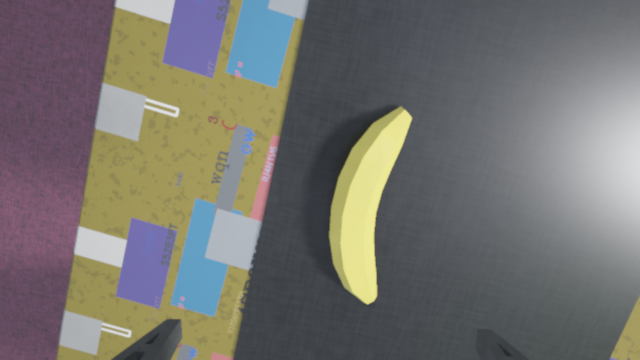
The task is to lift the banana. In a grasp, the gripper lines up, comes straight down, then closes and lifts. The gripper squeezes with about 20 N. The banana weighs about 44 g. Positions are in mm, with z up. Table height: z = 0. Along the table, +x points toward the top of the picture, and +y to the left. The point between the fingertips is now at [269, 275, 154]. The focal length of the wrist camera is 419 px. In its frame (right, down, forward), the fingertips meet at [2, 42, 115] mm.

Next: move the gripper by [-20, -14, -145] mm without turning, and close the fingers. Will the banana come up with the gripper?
Yes

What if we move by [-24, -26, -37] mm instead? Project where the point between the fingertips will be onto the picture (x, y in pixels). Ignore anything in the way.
[399, 330]

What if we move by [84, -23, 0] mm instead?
[431, 6]
